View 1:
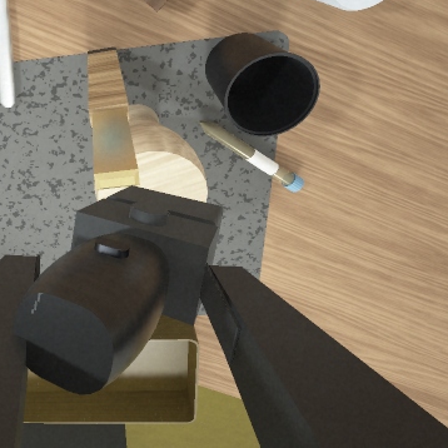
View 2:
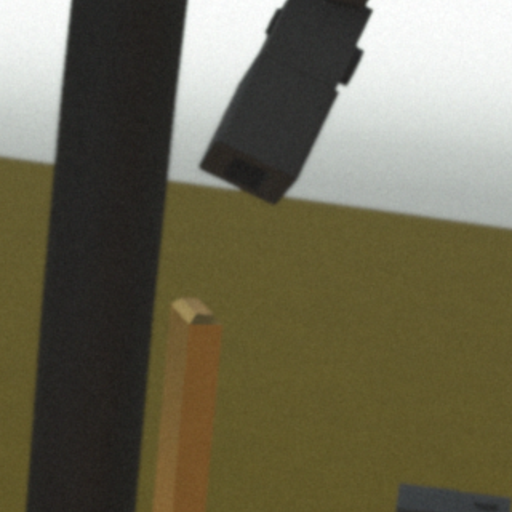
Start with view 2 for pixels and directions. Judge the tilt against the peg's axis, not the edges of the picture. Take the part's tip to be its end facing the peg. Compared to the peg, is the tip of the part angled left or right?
Left.
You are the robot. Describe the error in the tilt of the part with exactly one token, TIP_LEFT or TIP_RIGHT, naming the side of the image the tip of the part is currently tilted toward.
TIP_LEFT
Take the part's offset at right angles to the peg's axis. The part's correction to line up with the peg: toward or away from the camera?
Away
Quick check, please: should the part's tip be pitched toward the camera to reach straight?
No
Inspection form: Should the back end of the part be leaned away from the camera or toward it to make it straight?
The back end should be leaned 27° toward the camera.
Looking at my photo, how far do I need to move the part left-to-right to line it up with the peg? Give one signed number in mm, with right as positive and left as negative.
-8.2 mm
